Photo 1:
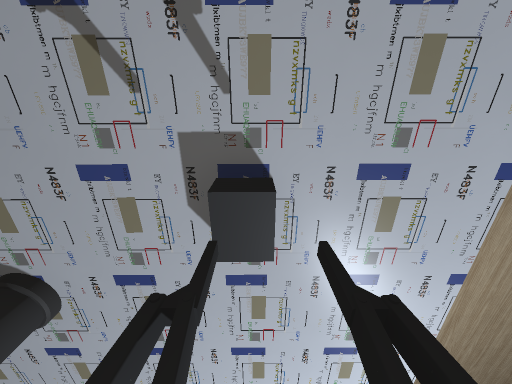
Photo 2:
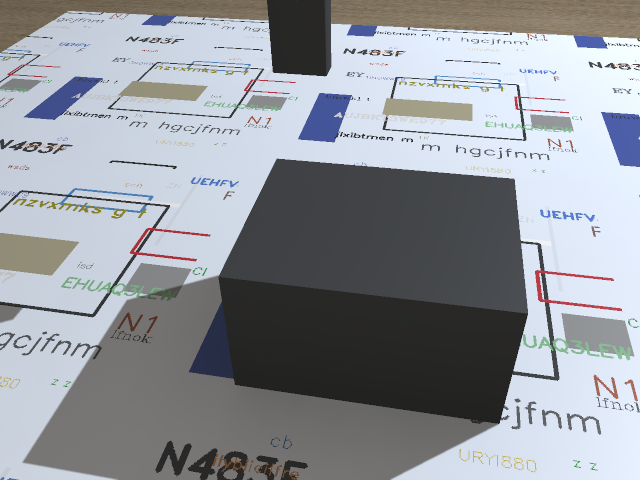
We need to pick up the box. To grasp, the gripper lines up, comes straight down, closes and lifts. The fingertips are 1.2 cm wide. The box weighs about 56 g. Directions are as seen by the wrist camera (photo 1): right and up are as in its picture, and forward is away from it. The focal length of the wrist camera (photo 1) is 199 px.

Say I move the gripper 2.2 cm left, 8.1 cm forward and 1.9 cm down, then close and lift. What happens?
It's held firmly, and lifts cleanly.

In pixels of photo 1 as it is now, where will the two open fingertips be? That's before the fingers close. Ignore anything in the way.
(212, 244) and (275, 244)

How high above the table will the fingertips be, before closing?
2.8 cm

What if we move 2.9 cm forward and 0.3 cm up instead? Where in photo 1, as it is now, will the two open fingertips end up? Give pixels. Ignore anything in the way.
(224, 235) and (307, 235)

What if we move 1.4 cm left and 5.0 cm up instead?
(198, 177) and (298, 178)

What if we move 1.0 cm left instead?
(203, 247) and (303, 248)

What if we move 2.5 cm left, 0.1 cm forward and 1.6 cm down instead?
(183, 269) and (282, 270)

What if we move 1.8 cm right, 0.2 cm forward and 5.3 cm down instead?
(244, 320) and (342, 321)

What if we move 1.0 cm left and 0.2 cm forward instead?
(203, 247) and (302, 247)

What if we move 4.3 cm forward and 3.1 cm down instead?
(226, 268) and (303, 269)

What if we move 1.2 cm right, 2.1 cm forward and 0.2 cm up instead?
(238, 237) and (324, 238)
